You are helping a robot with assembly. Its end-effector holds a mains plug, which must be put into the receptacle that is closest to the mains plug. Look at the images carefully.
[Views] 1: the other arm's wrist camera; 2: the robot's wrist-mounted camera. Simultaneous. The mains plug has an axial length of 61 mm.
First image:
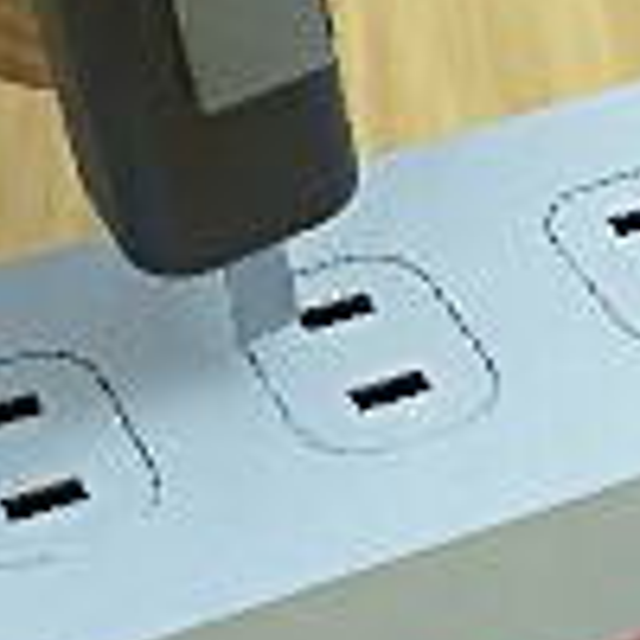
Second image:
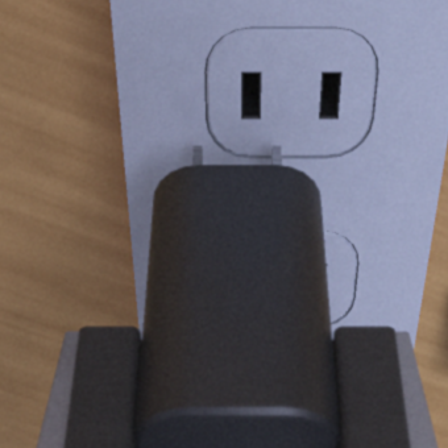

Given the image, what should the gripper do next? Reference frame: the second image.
Swing the mains plug's tail end 10 deg to the near side, pivoting on its leading end. Move the mains plug 9 mm right and 9 mm to the near side. Then slide it straight in.
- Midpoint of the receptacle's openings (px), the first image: (362, 350)
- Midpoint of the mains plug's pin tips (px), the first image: (246, 292)
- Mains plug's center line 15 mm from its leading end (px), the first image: (220, 184)
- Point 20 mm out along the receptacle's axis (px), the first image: (363, 195)
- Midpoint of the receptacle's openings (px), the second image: (290, 96)
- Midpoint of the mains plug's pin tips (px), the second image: (237, 159)
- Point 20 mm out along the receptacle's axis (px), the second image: (296, 157)
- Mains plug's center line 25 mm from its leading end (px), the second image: (237, 267)
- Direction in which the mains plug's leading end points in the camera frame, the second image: [0.00, -0.80, 0.61]
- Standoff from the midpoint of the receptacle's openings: 4 mm
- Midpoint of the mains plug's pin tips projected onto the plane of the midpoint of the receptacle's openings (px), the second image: (237, 147)
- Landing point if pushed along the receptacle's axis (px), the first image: (246, 322)
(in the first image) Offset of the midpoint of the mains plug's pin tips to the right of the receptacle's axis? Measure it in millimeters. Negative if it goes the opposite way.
-12
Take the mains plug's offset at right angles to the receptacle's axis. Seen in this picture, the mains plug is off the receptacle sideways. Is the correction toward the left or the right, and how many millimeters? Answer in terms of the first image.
Toward the right, 12 mm
